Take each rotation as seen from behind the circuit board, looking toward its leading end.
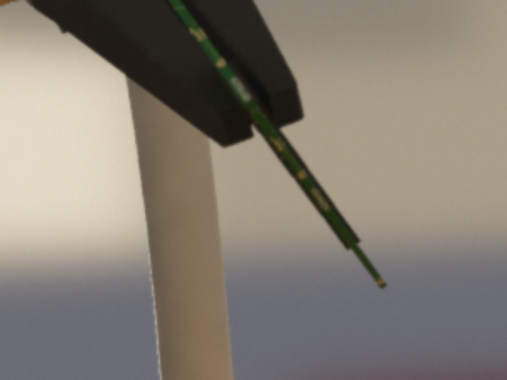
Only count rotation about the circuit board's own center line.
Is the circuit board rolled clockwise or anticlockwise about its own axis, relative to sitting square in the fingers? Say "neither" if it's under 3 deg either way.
Clockwise
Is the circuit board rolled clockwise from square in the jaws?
Yes
